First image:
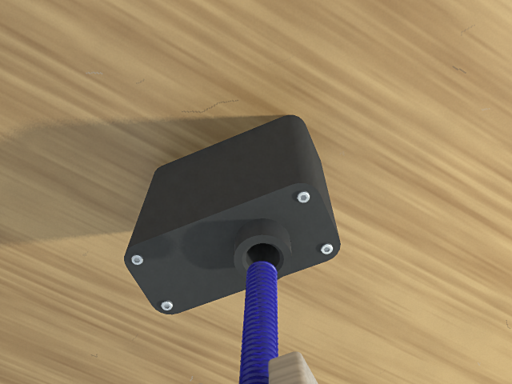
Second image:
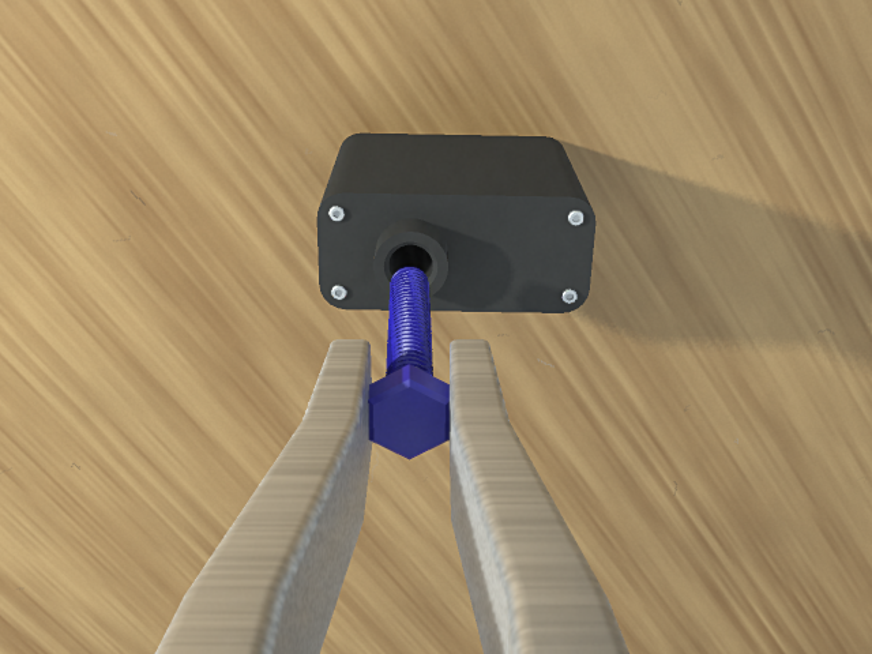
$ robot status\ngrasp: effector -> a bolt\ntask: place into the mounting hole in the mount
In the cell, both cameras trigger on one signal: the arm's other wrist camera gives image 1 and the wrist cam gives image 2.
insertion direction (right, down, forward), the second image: [0.00, -0.43, 0.91]
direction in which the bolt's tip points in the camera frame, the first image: [0.03, -0.47, 0.88]
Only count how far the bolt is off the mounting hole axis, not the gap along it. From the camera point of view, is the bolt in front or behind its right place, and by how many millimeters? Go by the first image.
In front, 1.0 mm
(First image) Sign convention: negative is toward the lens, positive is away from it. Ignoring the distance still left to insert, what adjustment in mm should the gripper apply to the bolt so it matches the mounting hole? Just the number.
1.0
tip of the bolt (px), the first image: (261, 272)
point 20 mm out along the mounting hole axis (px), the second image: (408, 297)
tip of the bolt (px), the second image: (409, 284)
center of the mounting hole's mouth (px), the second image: (410, 267)
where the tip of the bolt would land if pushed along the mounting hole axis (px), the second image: (410, 271)
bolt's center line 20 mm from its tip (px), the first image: (260, 314)
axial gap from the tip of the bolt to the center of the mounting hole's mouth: 8.8 mm
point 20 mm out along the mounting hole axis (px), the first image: (263, 297)
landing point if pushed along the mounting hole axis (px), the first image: (261, 257)
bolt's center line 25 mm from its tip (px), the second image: (409, 327)
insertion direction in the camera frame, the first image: [0.00, -0.47, 0.88]
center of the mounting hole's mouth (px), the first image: (262, 259)
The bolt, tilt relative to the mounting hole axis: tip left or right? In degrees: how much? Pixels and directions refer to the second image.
left, 1°
